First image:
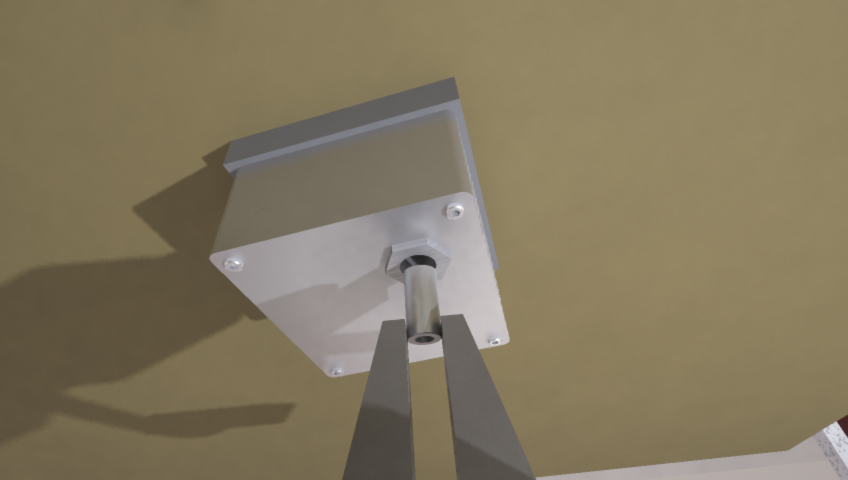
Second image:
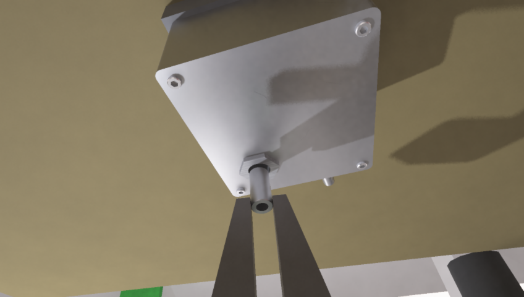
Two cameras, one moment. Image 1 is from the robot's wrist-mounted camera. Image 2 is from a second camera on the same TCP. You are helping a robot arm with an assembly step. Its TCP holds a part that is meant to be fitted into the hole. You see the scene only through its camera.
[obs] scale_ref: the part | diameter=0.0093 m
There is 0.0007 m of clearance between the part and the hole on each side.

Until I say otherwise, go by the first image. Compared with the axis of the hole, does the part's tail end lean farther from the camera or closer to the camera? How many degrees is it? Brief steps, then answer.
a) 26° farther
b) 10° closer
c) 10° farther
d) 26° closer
If it were straight, the part would be seen about 52° from end-on
It's seen about 62° from end-on
Its tail end leans 62 - 52 = 10° farther from the camera, so its tip points closer to the camera
Final answer: c
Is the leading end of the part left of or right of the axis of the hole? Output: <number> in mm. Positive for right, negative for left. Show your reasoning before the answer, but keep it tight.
Tip at (419, 272), hole at (418, 266)
Gap along the axis ≈ 2.3 mm
Pushed straight in, it lands at (419, 266)
Its miss has a component of 1.3 px right
Scale that way ≈ 3.47 px/mm
Offset = 1.3 / 3.47 = 0.4 mm
Final answer: 0.4
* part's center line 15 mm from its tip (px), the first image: (423, 322)
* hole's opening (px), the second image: (259, 170)
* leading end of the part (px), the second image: (258, 174)
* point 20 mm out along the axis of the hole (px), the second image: (262, 207)
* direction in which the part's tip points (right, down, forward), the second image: [-0.08, -0.61, 0.79]
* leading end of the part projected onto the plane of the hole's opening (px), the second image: (258, 170)
